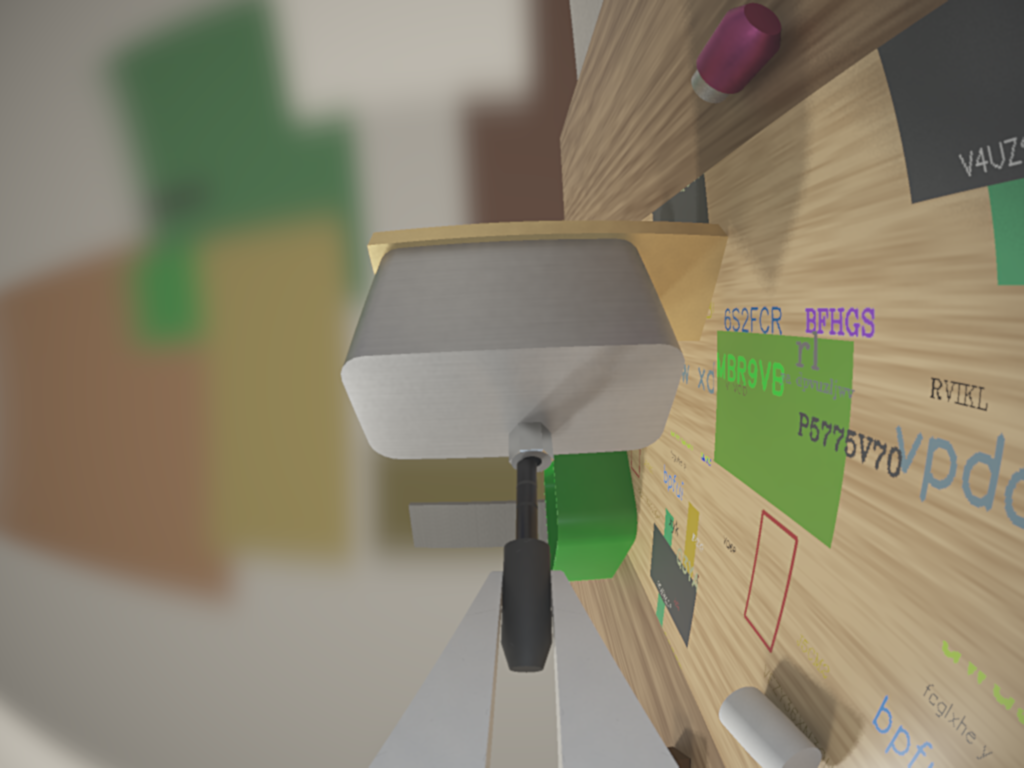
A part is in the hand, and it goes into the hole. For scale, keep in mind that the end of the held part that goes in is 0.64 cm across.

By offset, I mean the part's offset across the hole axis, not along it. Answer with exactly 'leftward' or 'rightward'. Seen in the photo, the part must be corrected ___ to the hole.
rightward

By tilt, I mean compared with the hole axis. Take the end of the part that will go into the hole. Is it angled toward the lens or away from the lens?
Away from the lens

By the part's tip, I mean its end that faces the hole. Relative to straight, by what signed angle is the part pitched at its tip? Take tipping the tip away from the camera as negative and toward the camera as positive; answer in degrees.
-3°

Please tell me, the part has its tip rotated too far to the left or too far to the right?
Too far to the right.
